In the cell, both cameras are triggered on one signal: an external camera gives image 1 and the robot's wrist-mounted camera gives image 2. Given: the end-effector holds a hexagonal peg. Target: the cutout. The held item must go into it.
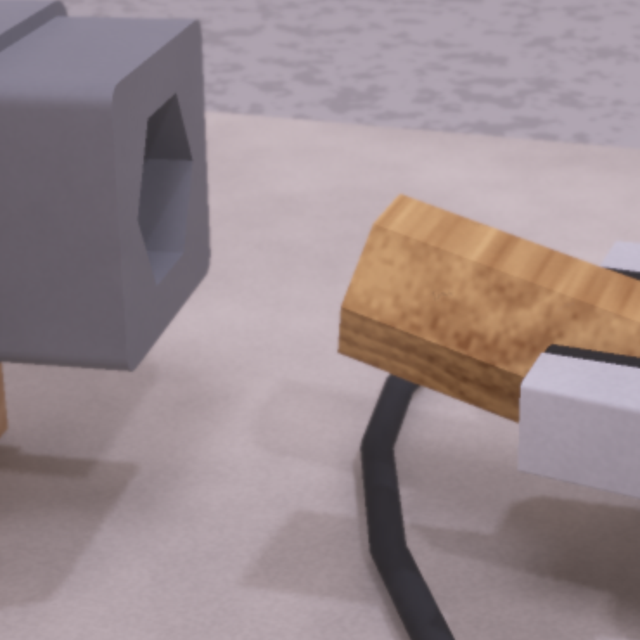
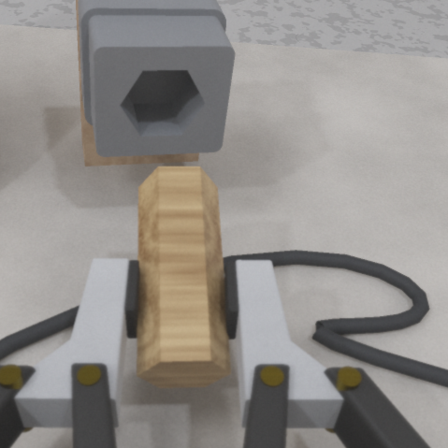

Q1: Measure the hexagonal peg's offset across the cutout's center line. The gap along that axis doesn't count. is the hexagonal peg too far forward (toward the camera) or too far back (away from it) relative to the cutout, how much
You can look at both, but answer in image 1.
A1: too far back, 3.6 mm
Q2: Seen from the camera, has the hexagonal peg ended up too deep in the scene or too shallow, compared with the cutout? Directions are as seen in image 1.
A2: Too deep
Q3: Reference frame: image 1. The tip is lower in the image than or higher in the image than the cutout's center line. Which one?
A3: lower
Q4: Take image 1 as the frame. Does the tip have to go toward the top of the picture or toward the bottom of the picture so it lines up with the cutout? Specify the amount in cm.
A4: 0.90 cm up
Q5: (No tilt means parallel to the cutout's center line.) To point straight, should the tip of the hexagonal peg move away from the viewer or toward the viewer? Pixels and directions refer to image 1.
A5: toward
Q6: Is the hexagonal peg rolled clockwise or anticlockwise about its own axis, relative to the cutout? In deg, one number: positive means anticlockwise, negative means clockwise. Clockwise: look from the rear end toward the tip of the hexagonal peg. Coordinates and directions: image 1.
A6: 4
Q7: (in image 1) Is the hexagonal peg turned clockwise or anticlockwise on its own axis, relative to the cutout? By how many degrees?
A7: 4° anticlockwise
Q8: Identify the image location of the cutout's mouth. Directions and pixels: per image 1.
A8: (166,188)
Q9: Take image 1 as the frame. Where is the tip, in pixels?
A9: (368,273)
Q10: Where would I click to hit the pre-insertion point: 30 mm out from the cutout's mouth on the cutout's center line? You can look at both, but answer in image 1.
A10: (409,200)
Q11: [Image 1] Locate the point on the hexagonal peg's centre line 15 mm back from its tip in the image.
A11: (483,316)
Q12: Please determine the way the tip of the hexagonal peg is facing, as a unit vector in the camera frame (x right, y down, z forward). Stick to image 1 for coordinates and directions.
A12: [-0.91, -0.36, 0.22]
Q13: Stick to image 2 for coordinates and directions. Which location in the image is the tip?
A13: (178,187)
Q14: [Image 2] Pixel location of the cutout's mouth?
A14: (163,104)
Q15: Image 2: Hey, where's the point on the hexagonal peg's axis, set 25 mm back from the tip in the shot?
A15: (180,271)
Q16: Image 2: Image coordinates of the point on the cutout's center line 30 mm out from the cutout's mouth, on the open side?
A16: (182,169)
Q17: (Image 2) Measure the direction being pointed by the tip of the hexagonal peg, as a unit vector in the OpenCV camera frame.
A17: [-0.05, -0.86, 0.51]
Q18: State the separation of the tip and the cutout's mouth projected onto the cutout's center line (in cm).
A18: 2.50
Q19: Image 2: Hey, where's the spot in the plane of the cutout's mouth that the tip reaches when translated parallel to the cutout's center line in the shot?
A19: (163,133)
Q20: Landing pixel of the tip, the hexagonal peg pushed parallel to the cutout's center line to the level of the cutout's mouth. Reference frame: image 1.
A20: (171,261)
